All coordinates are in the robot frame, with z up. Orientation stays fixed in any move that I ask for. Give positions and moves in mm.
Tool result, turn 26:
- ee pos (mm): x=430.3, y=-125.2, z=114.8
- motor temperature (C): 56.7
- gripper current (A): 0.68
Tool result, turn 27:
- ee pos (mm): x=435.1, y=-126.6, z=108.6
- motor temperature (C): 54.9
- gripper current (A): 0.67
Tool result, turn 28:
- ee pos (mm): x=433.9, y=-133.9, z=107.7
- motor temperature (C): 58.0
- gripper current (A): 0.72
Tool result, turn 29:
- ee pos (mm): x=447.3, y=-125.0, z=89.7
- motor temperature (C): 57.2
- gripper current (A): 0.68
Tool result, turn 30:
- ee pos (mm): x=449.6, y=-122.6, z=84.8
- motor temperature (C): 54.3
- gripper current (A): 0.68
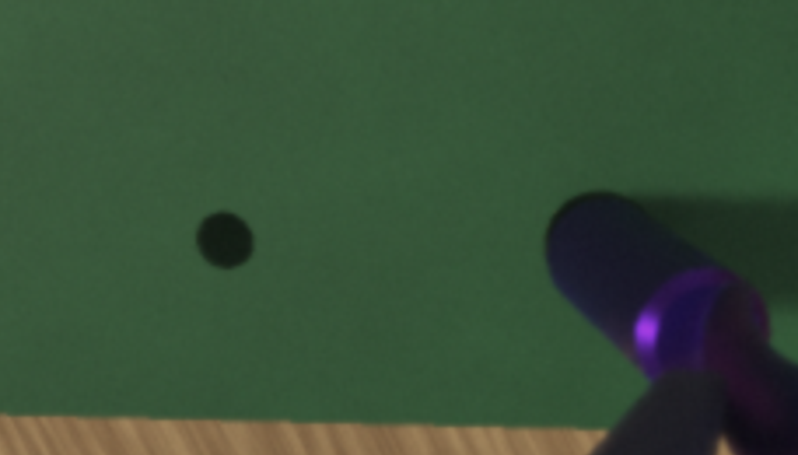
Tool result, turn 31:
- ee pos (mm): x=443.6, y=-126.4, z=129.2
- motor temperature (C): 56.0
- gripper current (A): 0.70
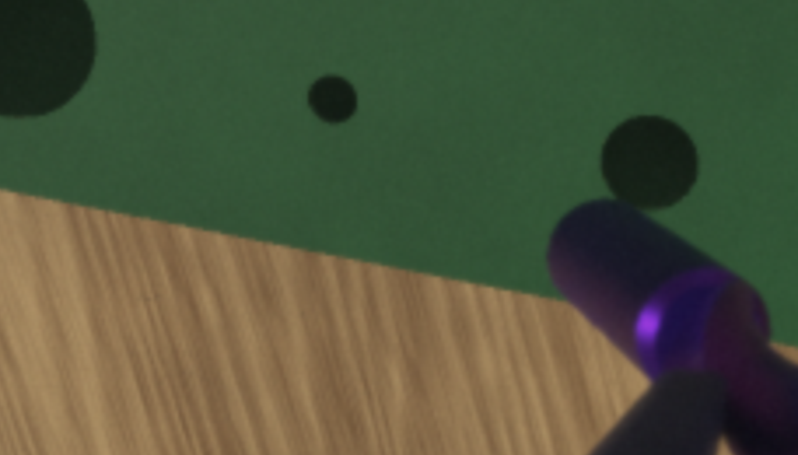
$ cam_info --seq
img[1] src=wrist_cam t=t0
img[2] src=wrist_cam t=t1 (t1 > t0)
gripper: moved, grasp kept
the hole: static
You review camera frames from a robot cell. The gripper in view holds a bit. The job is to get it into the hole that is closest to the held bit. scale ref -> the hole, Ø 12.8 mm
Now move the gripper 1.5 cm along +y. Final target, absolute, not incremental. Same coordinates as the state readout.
x=443.6, y=-111.4, z=129.2
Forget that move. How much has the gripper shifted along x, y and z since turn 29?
x=-3.7, y=-1.4, z=39.5
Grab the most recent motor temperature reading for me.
56.0 C
